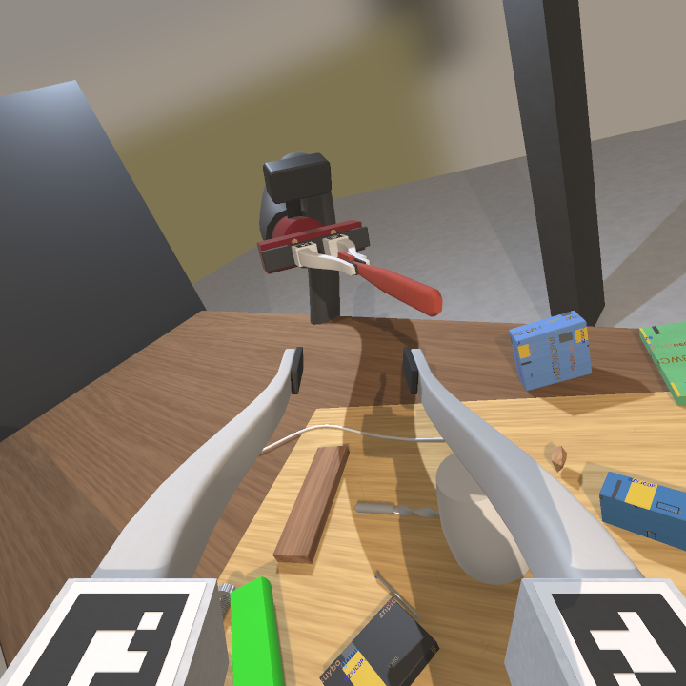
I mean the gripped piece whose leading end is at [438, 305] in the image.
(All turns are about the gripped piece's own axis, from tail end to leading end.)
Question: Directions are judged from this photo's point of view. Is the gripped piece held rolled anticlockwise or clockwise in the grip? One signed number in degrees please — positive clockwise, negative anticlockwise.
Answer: 9

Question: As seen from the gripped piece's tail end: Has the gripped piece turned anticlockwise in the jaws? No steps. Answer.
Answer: Yes

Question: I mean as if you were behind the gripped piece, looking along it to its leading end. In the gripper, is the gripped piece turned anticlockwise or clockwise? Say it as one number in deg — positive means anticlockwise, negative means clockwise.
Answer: 9
